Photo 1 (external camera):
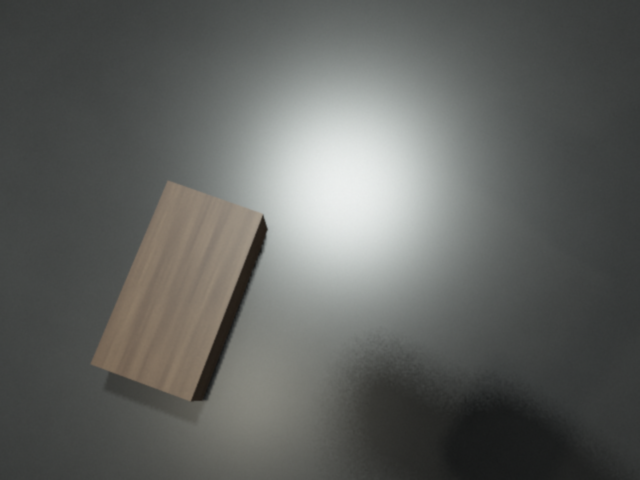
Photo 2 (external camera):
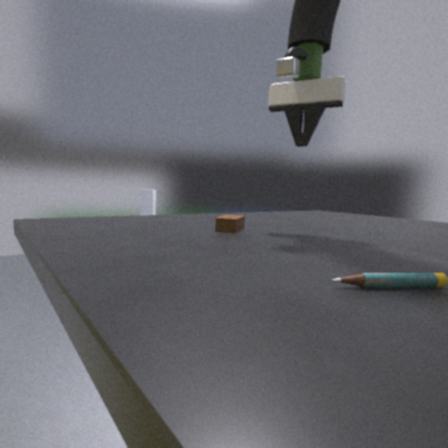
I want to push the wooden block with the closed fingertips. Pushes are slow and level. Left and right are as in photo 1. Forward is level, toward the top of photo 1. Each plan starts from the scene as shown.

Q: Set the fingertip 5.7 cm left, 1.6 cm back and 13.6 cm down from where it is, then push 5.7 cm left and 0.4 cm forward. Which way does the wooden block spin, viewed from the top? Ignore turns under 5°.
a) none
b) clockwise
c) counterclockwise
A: a

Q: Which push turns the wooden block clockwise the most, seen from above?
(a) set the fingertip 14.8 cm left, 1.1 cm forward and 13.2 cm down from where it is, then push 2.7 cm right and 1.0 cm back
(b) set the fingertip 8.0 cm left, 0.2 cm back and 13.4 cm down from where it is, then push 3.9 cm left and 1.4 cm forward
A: (a)

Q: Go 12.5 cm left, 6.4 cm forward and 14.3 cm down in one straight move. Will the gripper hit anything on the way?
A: No.
